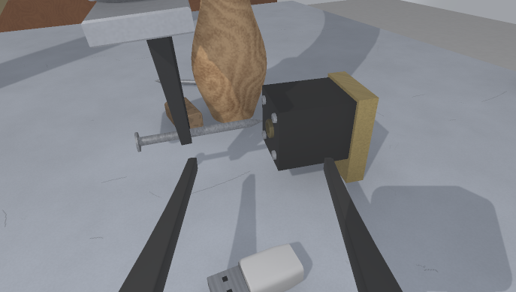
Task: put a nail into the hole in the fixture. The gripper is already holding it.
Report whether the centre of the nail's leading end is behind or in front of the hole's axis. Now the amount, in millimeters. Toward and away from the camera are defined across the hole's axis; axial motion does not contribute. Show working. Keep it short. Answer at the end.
Tip at x=262, y=120, hole at x=267, y=128
Gap along the axis ≈ 1.8 mm
Pushed straight in, it lands at x=265, y=120
Its miss has a component of 0.7 px away from the viewer
Scale that way ≈ 0.46 px/mm
Offset = 0.7 / 0.46 = 1.5 mm
=> behind, 1.5 mm

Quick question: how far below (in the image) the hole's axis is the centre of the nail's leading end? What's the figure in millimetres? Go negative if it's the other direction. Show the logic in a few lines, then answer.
Tip at x=262, y=120, hole at x=267, y=128
Gap along the axis ≈ 1.8 mm
Pushed straight in, it lands at x=265, y=120
Its miss has a component of 8.8 px toward the top of the picture
Scale that way ≈ 2.09 px/mm
Offset = 8.8 / 2.09 = 4.2 mm
=> -4.2

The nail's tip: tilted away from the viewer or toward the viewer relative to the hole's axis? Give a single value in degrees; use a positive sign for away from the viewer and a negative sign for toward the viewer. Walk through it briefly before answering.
If it were straight, the nail would be seen about 78° from end-on
It's seen about 75° from end-on
Its back end leans 78 - 75 = 3° toward the viewer, so its tip points away from the viewer
=> 3

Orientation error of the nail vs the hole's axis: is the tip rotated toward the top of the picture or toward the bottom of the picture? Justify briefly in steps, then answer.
Tip at x=262, y=120
50 mm back along its center line: x=153, y=139
If it were straight, that would be at x=153, y=136
The difference has a component of 3.3 px toward the bottom of the picture
At about 2.25 px/mm, that's 3.3 / 2.25 = 1.5 mm
Its back end leans asin(1.5 / 50) = 2° that way, so its tip points toward the top of the picture
=> up
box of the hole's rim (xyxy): [266, 122, 269, 135]
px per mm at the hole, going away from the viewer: 0.5
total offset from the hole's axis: 4.5 mm
